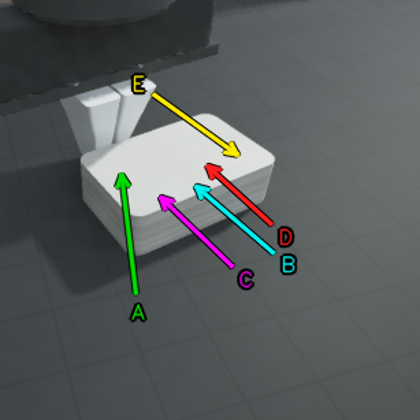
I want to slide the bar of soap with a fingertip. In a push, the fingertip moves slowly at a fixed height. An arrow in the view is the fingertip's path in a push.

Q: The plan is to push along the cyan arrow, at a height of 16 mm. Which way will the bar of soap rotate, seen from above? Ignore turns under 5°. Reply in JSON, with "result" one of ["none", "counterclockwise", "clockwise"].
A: {"result": "none"}
